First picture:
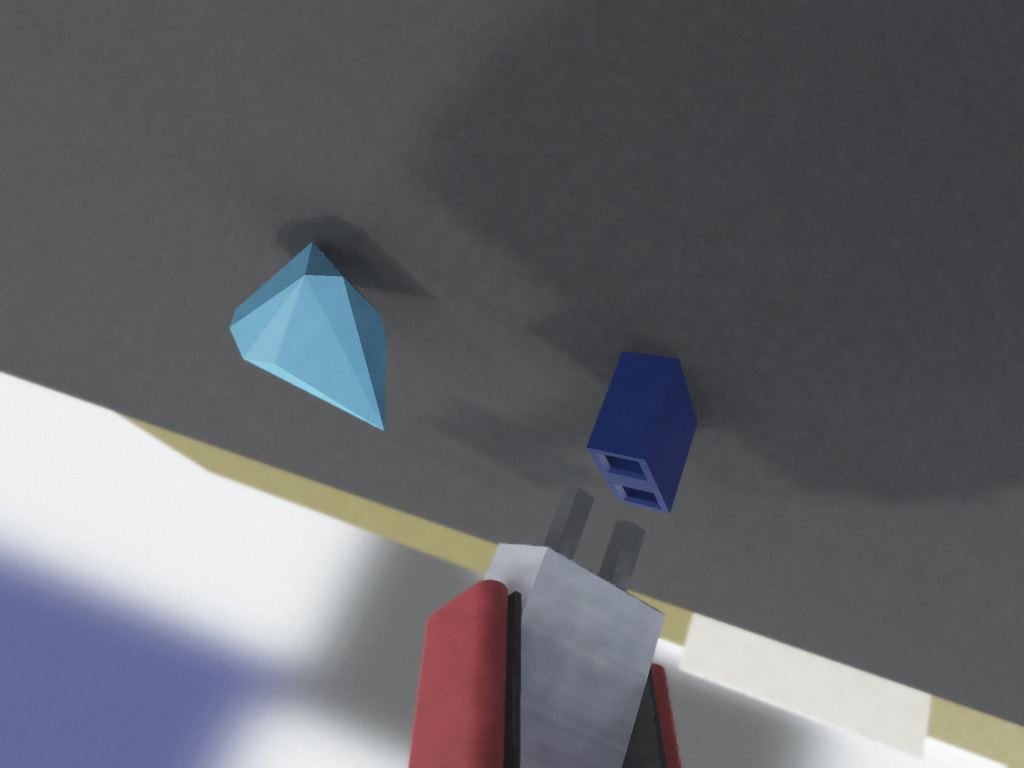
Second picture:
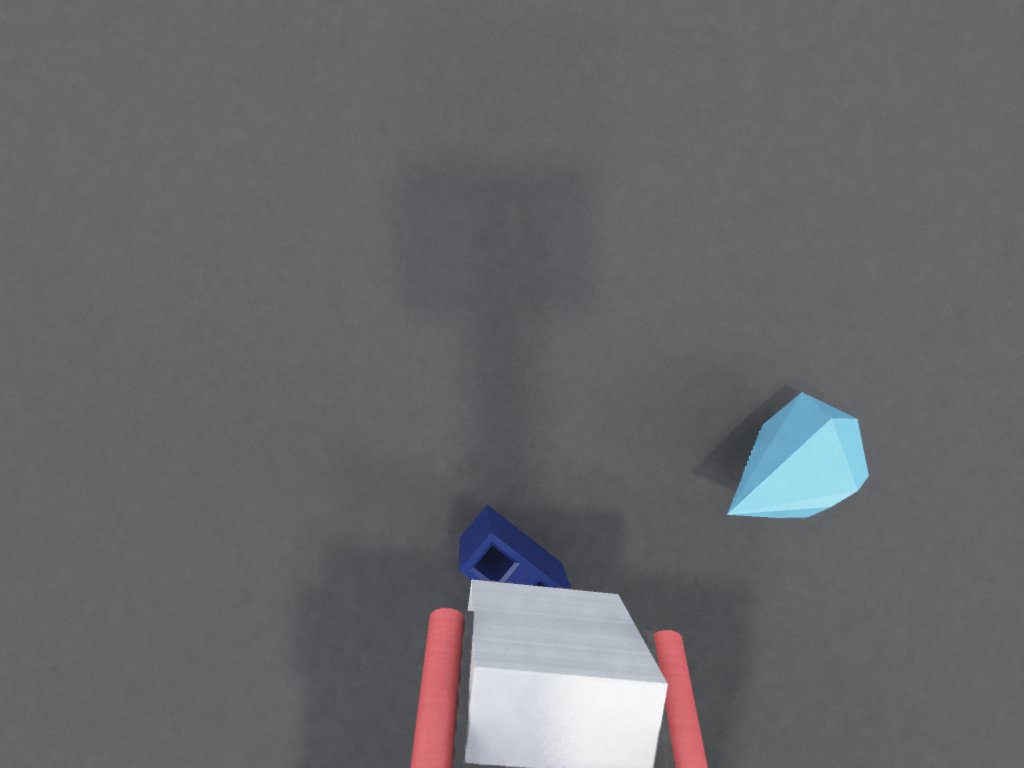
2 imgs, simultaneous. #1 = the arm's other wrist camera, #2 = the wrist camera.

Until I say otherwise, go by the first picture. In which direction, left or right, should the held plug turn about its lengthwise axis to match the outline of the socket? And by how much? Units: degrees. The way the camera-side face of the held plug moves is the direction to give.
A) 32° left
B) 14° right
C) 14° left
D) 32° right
D
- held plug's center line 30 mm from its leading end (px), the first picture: (540, 697)
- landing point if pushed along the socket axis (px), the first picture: (617, 476)
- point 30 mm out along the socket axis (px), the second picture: (534, 666)
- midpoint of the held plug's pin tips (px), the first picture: (605, 509)
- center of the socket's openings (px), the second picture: (518, 584)
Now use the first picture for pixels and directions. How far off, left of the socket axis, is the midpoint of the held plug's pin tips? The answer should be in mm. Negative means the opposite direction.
2
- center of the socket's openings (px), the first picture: (630, 482)
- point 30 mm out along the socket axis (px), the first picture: (569, 662)
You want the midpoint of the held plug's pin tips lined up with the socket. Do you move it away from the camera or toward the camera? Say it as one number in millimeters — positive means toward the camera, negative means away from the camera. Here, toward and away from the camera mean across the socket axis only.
-1
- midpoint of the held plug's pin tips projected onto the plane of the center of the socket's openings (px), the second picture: (529, 580)
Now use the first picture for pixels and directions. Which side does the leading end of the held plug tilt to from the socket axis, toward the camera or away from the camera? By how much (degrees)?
0°
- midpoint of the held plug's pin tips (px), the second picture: (532, 593)
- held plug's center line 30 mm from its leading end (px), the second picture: (555, 683)
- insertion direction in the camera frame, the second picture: [-0.08, -0.11, 0.99]
